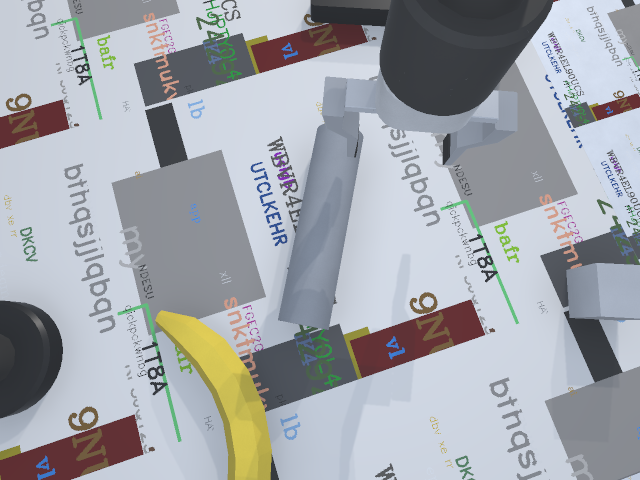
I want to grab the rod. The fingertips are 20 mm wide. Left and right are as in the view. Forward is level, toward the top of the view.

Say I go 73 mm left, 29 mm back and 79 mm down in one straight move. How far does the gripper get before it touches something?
About 31 mm
